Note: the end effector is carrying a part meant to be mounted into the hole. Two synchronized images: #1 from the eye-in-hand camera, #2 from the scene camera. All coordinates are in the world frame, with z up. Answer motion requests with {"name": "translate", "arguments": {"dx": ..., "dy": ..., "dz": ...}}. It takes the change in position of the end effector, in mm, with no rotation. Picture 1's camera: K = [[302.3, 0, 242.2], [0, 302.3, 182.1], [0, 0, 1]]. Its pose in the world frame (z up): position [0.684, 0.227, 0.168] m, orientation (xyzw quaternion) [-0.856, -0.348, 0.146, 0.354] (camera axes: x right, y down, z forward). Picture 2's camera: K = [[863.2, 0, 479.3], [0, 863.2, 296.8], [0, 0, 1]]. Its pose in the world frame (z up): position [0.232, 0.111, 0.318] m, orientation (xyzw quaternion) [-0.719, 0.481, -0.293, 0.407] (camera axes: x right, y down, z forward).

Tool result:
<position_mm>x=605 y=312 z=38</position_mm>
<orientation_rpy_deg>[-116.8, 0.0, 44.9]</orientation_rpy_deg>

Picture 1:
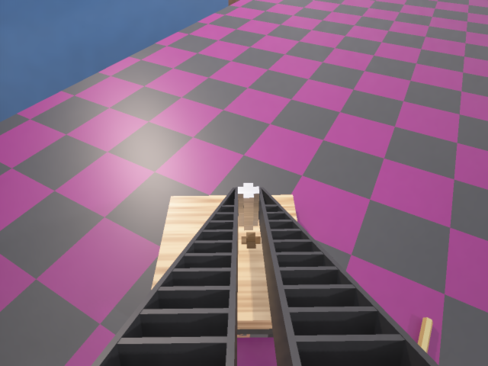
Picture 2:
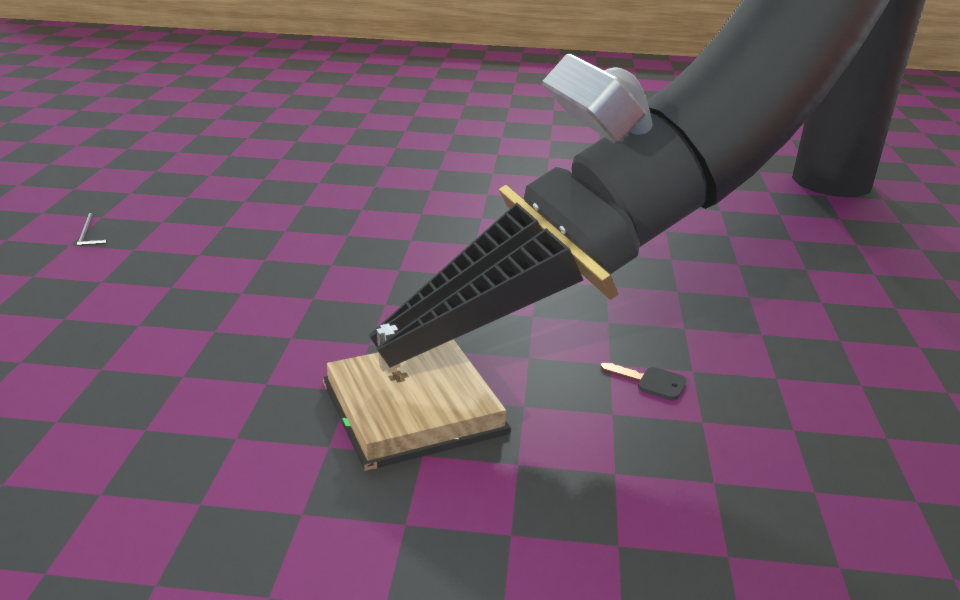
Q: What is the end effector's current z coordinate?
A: 38 mm
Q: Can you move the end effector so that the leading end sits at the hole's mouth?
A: {"name": "translate", "arguments": {"dx": 5, "dy": -3, "dz": -9}}
